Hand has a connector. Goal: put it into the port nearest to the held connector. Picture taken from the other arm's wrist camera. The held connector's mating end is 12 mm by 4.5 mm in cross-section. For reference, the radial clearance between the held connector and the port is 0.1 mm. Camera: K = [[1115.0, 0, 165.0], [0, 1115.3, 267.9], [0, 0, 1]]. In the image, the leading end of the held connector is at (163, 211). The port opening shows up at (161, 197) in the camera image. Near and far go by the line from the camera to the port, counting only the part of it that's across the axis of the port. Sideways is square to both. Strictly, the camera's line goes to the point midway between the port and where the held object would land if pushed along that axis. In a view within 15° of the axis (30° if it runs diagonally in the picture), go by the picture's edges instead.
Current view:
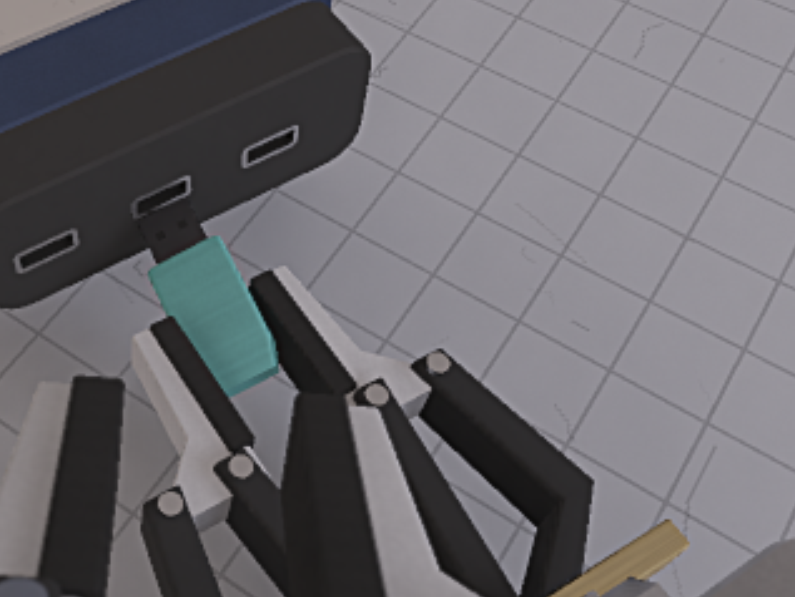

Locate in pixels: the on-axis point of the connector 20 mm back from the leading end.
(201, 289)
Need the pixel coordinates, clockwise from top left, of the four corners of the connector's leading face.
(135, 221), (185, 195), (189, 202), (141, 228)
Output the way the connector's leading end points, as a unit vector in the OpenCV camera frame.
[-0.40, -0.84, 0.37]
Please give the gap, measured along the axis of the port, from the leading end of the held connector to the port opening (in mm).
2
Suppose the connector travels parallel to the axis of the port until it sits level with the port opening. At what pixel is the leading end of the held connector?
(159, 206)
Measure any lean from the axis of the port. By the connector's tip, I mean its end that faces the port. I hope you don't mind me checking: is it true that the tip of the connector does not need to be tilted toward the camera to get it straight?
Yes
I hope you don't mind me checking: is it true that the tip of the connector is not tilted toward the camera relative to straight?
No
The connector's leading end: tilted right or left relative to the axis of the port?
right
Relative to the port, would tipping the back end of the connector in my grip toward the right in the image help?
Yes
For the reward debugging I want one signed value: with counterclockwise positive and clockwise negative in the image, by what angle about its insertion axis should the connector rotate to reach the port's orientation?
-18°
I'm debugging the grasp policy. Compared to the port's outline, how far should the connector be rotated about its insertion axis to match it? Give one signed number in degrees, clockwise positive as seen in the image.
18°
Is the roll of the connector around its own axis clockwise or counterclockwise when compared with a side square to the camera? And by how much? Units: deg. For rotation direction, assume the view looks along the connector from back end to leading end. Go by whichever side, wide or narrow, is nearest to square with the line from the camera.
4 degrees counterclockwise
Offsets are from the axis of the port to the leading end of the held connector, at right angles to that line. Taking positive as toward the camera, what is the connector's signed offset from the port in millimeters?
-2 mm
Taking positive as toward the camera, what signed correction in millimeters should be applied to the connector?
+2 mm
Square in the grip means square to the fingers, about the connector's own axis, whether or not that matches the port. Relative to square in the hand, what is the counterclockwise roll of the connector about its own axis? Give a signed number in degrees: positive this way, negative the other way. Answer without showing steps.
+23
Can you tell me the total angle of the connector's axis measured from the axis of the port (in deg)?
11
